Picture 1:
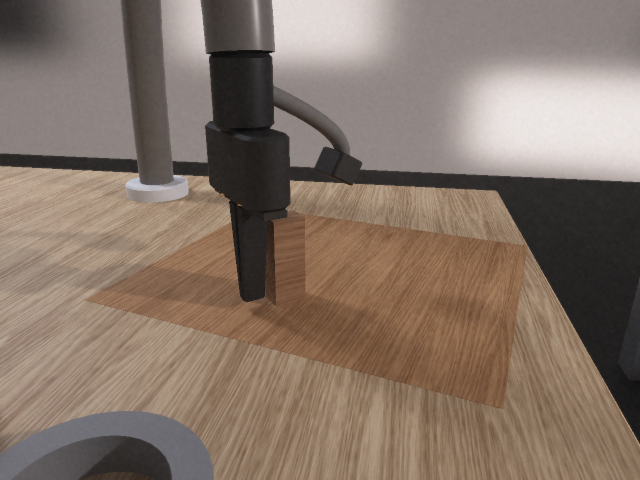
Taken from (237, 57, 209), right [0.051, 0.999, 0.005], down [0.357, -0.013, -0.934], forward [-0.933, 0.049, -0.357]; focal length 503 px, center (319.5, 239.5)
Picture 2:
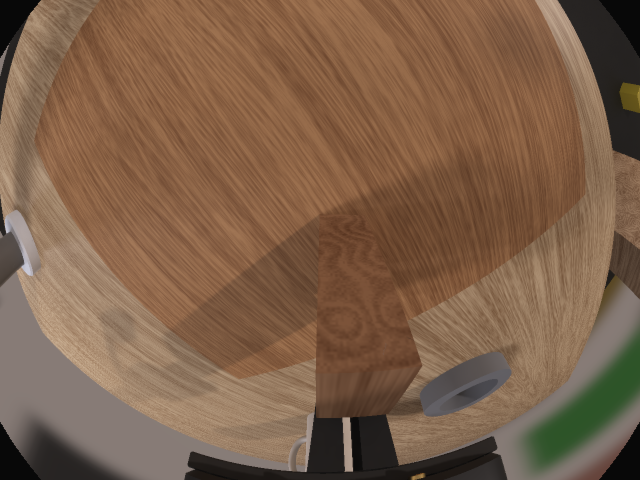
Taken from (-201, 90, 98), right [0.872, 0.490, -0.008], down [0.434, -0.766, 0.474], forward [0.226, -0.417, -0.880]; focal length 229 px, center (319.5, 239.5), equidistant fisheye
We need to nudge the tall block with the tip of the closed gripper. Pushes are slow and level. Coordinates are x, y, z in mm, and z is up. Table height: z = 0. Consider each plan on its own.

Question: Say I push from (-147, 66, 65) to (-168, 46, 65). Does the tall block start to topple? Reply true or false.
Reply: true

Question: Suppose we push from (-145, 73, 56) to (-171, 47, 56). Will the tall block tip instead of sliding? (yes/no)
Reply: yes

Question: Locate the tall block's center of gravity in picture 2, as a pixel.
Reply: (348, 295)
